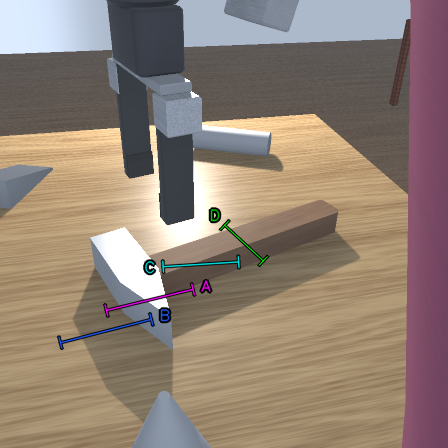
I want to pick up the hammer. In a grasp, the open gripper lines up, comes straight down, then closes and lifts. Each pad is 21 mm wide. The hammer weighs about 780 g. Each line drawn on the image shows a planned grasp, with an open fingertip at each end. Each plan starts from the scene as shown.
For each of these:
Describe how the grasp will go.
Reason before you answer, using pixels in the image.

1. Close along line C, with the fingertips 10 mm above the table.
Open fingertips: [163, 266] and [238, 261]
Way in: a finger hits the hammer at [240, 247].
Answer: A finger hits the hammer on the way in.

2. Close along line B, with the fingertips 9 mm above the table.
Open fingertips: [60, 342] and [151, 319]
Way in: a finger hits the hammer at [146, 288].
Answer: A finger hits the hammer on the way in.
